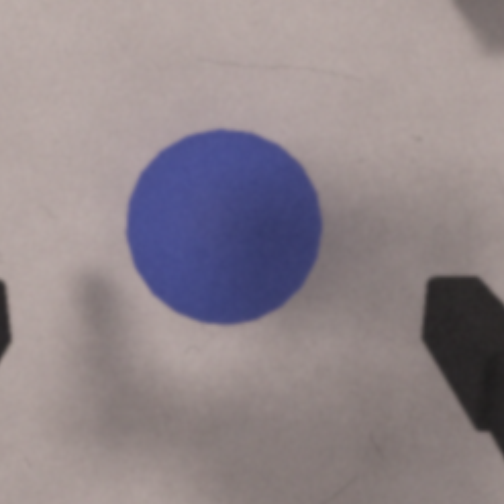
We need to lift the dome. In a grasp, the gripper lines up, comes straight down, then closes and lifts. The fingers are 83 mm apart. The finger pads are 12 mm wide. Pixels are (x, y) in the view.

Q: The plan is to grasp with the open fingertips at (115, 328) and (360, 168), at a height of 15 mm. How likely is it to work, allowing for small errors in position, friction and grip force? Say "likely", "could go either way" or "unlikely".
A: could go either way
